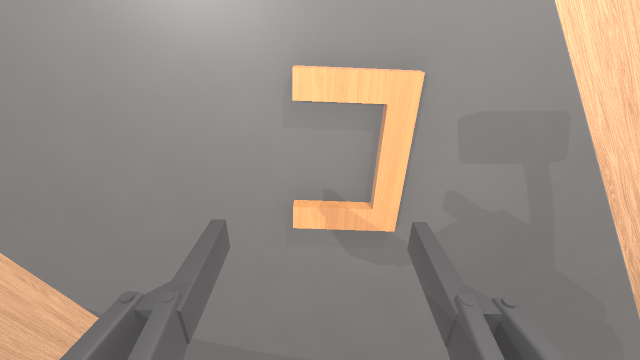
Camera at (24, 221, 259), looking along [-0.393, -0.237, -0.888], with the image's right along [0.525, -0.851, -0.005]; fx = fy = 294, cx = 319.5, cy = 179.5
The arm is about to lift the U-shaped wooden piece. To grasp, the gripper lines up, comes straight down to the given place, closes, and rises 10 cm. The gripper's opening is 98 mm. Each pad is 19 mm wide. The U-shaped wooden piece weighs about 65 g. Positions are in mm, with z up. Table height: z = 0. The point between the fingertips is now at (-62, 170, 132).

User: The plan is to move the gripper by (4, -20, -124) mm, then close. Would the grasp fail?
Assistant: Yes
